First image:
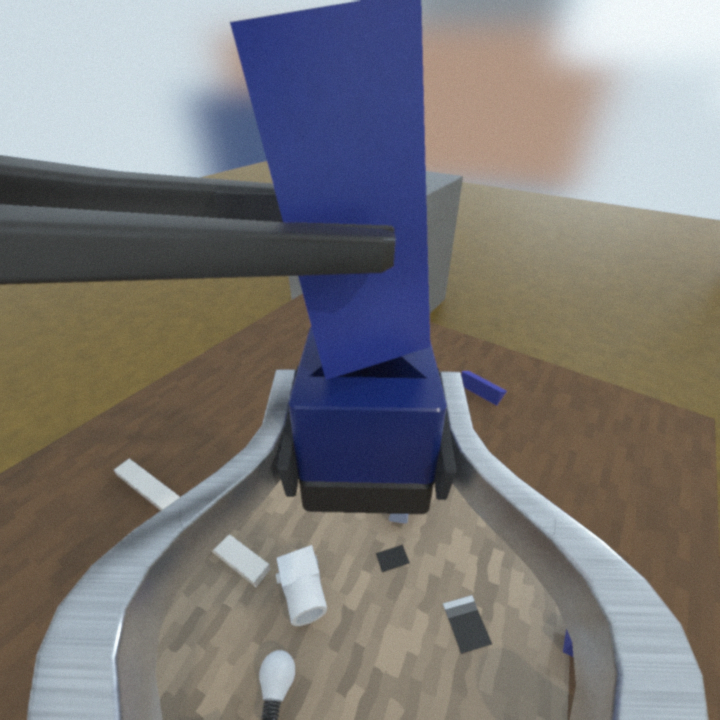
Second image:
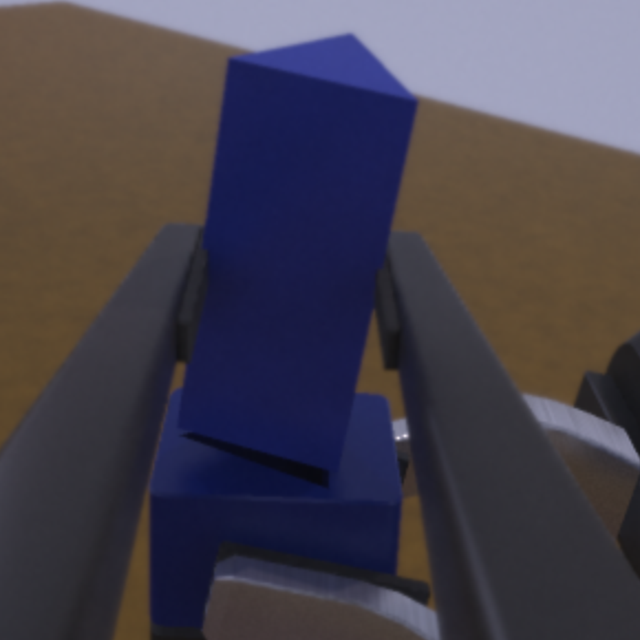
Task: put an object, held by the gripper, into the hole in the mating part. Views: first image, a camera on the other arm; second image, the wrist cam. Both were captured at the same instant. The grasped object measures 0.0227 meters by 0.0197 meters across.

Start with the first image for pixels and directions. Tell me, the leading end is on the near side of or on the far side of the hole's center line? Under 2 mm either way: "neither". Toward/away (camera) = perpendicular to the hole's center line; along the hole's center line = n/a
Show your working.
The first image: leading end at (369, 345), hole at (367, 358)
The second image: leading end at (268, 421), hole at (278, 438)
Let g be the gap along the axis, d the offset away from the first image's camera, and s the offset to the right in the first image
s ≈ 0.2 mm
In the first image it looks 2.9 mm out along the axis: 0.84 g + 0.54 d = 2.9
In the second image it looks -1.5 mm across the axis (right is positive): -1.0 d + 0.01 s = -1.5
Solving: g = 2.5 mm, d = 1.5 mm
=> neither

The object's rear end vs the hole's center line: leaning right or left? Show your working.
Leading end at (369, 345)
50 mm back along its center line: (323, 51)
If it were straight, that would be at (373, 49)
The difference has a component of 48.5 px left
At about 7.18 px/mm, that's 48.5 / 7.18 = 6.8 mm
Its rear end leans asin(6.8 / 50) = 8° that way, so its leading end points right
=> left

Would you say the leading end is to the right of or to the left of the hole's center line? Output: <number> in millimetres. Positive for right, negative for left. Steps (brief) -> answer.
Leading end at (369, 345), hole at (367, 358)
Gap along the axis ≈ 2.5 mm
Pushed straight in, it lands at (368, 355)
Its miss has a component of 0.9 px right
Scale that way ≈ 4.56 px/mm
Offset = 0.9 / 4.56 = 0.2 mm
=> 0.2

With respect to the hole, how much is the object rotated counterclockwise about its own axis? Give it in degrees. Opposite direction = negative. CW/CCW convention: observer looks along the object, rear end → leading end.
18

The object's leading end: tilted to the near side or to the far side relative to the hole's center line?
far side
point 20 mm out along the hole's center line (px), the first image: (369, 269)
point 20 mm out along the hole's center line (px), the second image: (282, 308)
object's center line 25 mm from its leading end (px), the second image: (295, 269)
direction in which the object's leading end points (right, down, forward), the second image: [-0.15, 0.89, 0.42]
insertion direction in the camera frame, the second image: [-0.03, 0.95, 0.30]
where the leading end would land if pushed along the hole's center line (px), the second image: (267, 437)
